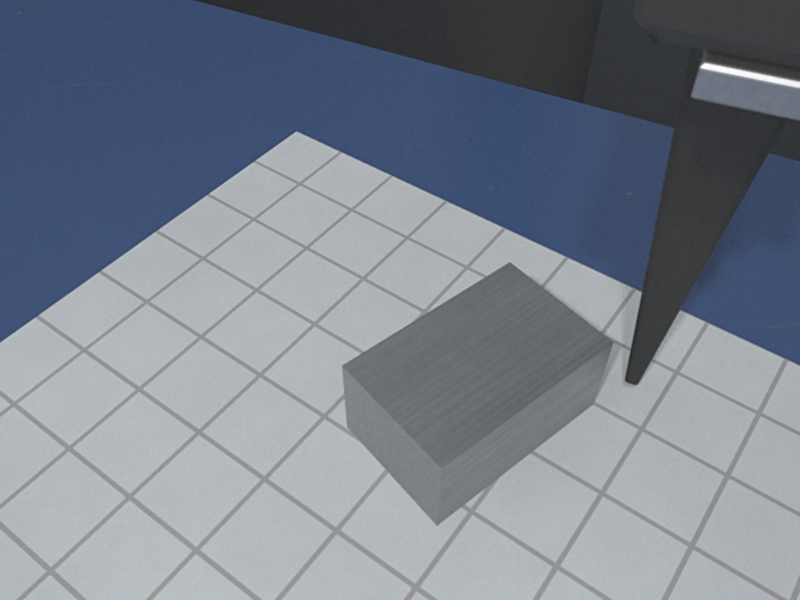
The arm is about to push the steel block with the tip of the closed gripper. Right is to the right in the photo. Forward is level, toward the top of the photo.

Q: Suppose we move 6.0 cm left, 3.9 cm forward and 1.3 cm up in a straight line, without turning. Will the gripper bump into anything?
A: Yes
